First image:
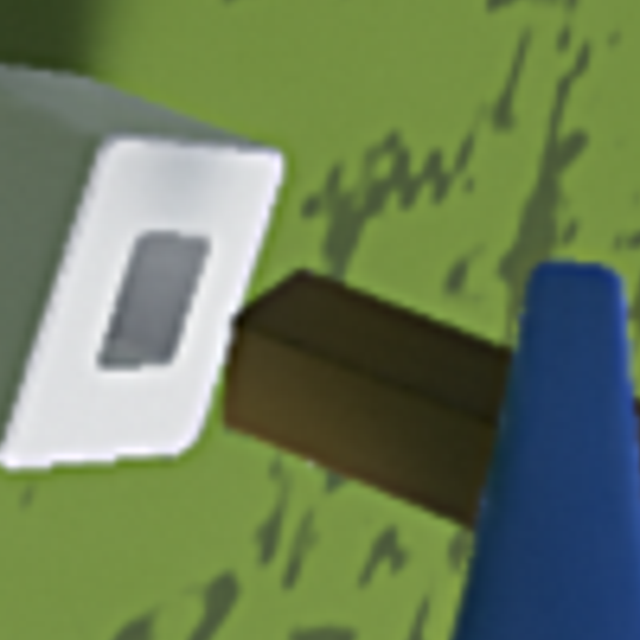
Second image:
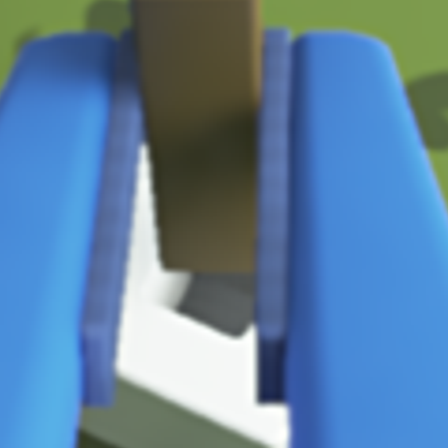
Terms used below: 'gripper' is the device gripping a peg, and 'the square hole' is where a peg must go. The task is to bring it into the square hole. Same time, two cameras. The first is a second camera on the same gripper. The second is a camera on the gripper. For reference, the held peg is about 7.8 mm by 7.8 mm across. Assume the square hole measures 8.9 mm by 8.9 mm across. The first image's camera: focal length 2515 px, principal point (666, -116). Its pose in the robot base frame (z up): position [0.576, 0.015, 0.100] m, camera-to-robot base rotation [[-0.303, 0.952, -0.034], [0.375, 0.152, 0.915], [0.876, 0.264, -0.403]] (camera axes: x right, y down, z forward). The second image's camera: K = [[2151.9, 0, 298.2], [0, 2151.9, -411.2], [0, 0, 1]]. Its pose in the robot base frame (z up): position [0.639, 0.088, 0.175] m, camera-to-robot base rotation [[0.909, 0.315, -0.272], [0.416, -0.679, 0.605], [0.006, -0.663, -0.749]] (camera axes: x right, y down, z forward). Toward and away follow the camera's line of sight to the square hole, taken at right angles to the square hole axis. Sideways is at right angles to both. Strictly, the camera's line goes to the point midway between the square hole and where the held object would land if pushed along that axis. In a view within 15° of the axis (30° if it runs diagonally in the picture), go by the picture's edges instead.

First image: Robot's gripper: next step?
Roll the peg 25 deg clockwise, as seen from its back end. Then guide it straight in.

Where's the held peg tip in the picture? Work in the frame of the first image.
(263, 345)

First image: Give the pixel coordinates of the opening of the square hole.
(155, 300)

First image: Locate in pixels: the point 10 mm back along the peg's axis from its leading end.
(401, 401)

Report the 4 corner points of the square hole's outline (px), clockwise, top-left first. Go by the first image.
(136, 229), (216, 233), (173, 368), (91, 371)

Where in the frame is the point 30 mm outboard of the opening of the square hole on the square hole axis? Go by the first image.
(572, 474)

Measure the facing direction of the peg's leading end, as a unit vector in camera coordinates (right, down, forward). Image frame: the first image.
[-0.88, -0.26, 0.40]

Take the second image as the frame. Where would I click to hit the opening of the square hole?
(215, 269)

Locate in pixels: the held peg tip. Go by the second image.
(212, 222)

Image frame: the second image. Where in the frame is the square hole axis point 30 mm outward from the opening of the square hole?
(205, 77)

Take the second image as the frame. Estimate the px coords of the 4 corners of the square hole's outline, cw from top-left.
(189, 197), (292, 242), (243, 345), (137, 297)

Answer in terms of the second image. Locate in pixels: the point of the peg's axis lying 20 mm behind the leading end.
(204, 89)

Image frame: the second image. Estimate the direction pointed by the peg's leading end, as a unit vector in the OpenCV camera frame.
[0.00, 0.67, 0.75]

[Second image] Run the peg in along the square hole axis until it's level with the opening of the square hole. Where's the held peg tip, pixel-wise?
(215, 269)

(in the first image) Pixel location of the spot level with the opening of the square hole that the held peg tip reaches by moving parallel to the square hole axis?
(155, 300)
